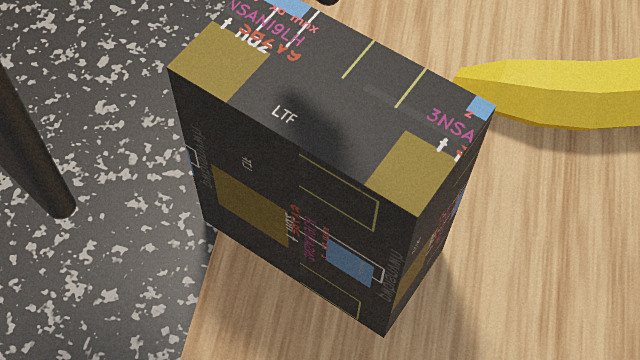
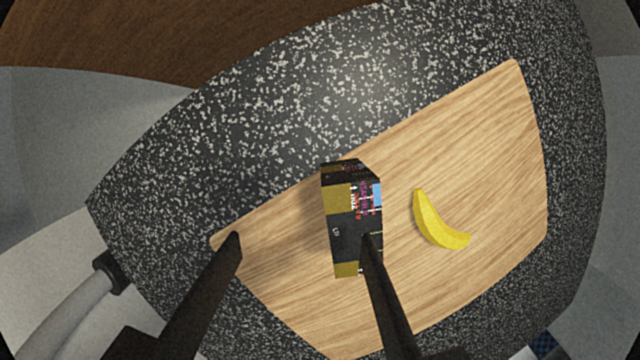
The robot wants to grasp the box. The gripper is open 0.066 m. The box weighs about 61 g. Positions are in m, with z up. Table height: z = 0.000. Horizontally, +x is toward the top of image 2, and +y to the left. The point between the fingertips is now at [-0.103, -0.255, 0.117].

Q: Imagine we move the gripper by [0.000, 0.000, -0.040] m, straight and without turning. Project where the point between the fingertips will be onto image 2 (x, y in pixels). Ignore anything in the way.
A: [303, 218]

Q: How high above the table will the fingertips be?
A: 0.078 m

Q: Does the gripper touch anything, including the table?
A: Yes
